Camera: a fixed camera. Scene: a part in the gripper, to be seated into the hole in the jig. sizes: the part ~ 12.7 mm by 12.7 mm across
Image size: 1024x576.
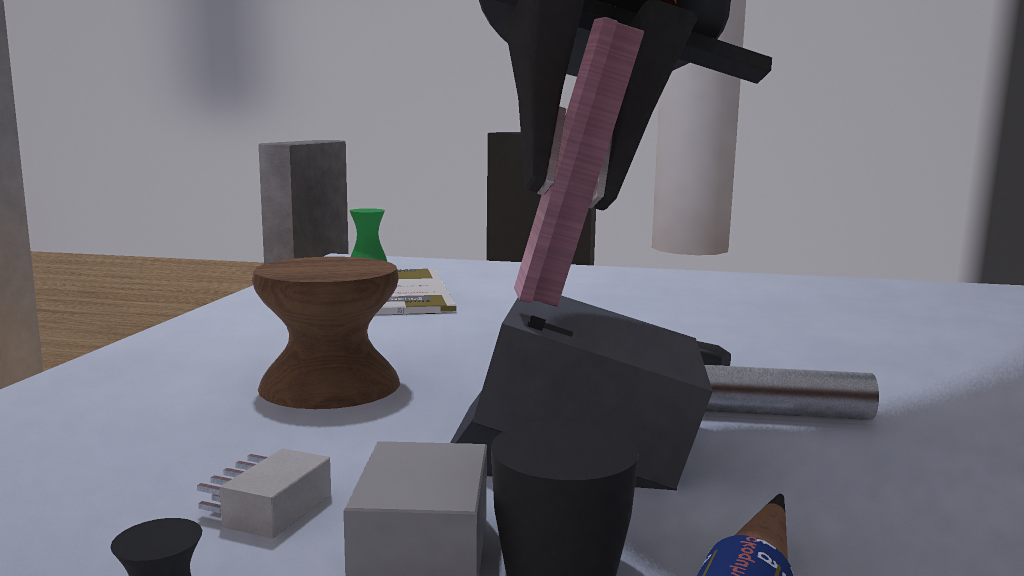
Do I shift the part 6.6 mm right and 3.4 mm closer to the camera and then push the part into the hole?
No. Turn the part 16° clockwise, as seen from its rear end. Then make that move, and guide it straight in.
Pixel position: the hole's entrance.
[550, 327]
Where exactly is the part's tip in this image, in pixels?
[536, 299]
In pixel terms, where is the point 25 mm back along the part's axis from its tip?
[560, 220]
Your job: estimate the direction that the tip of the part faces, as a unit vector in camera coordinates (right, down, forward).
[-0.28, 0.93, 0.23]
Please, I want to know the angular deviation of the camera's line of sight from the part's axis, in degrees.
76
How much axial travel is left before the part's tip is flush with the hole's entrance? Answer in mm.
6.0 mm
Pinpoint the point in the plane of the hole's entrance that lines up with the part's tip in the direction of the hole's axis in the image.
[530, 317]
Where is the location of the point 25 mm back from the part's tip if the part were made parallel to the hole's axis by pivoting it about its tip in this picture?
[560, 220]
